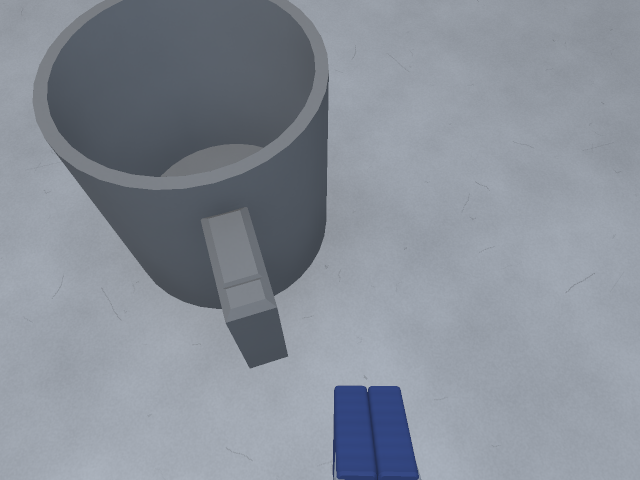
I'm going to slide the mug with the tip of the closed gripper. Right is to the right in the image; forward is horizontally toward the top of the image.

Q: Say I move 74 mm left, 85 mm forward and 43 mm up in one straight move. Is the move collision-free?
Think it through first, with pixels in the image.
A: Path of the gripper's tip: (365, 429) to (51, 24)
Height above the table: 47 mm to 90 mm
After 27 mm, a finger hits the mug at (264, 310).
Answer: No

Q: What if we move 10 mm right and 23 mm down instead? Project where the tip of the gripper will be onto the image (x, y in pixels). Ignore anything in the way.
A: (394, 440)

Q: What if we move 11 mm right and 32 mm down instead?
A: (396, 445)

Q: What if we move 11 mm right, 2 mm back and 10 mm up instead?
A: (421, 432)

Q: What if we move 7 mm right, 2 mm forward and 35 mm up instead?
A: (420, 391)

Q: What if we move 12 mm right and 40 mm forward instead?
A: (402, 273)

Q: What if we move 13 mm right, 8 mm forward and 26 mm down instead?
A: (402, 413)

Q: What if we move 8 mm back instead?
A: (366, 469)
